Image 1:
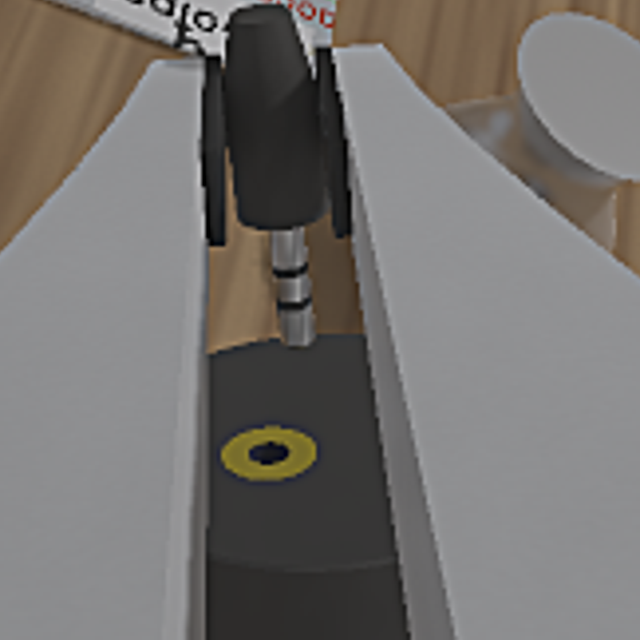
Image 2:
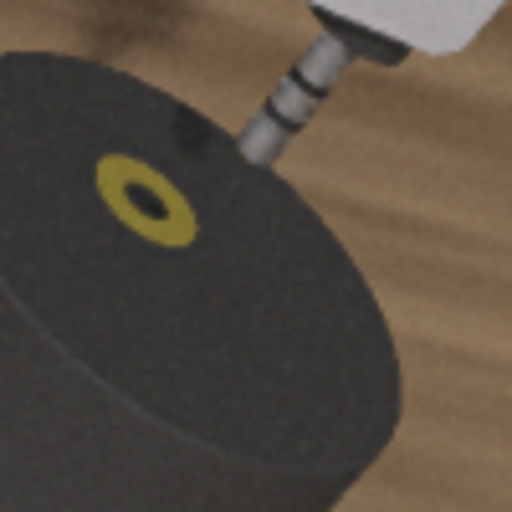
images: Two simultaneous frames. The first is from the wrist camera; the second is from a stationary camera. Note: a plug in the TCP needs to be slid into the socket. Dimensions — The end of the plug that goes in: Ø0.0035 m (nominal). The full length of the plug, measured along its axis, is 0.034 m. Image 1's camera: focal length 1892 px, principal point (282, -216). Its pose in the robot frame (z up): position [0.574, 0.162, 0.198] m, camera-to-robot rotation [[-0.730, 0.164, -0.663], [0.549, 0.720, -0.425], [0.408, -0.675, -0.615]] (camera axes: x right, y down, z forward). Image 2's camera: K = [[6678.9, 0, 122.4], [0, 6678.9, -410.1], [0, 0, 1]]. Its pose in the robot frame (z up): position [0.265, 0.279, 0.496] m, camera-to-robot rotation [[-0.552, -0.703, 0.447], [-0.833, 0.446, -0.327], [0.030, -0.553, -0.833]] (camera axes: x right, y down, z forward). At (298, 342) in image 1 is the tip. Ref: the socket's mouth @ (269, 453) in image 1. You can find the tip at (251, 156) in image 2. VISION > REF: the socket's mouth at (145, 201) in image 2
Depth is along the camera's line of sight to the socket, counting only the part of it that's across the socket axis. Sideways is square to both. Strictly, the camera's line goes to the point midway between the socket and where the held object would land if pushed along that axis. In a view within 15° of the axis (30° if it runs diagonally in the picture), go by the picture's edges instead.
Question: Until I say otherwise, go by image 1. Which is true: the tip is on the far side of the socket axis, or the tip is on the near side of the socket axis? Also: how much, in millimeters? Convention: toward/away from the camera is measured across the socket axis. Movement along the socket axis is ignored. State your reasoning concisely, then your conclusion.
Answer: Image 1: tip at (298, 342), socket at (269, 453)
Image 2: tip at (251, 156), socket at (145, 201)
Let g be the gap along the axis, d the offset away from image 1's camera, and s the offset to the right in image 1
s ≈ 3.4 mm
In image 1 it looks 10.1 mm out along the axis: 0.86 g + 0.51 d - 0.01 s = 10.1
In image 2 it looks 4.0 mm across the axis (right is positive): 0.92 d + 0.39 s = 4.0
Solving: g = 10.1 mm, d = 2.9 mm
Answer: 2.9 mm to the far side
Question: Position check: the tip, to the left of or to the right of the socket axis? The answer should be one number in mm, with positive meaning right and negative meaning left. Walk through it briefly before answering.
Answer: Tip at (298, 342), socket at (269, 453)
Gap along the axis ≈ 10.1 mm
Pushed straight in, it lands at (302, 436)
Its miss has a component of 34.5 px right
Scale that way ≈ 10.05 px/mm
Offset = 34.5 / 10.05 = 3.4 mm
Answer: 3.4
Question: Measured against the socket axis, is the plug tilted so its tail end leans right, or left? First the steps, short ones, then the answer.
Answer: Tip at (298, 342)
30 mm back along its center line: (264, 54)
If it were straight, that would be at (285, 52)
The difference has a component of 20.4 px left
At about 10.4 px/mm, that's 20.4 / 10.4 = 2.0 mm
Its tail end leans asin(2.0 / 30) = 4° that way, so its tip points right
Answer: left
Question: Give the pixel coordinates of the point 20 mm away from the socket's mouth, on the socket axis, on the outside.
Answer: (259, 263)
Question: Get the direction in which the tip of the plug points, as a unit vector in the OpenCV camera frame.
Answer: [0.11, 0.97, 0.20]
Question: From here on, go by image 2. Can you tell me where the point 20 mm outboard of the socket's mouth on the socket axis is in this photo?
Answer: (293, 25)
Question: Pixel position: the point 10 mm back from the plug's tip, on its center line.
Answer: (325, 62)
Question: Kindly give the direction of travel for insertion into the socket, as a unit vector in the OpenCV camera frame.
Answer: [-0.56, 0.71, 0.42]
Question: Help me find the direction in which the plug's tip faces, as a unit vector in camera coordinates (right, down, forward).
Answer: [-0.56, 0.74, 0.37]
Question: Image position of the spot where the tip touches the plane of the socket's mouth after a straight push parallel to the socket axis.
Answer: (176, 244)
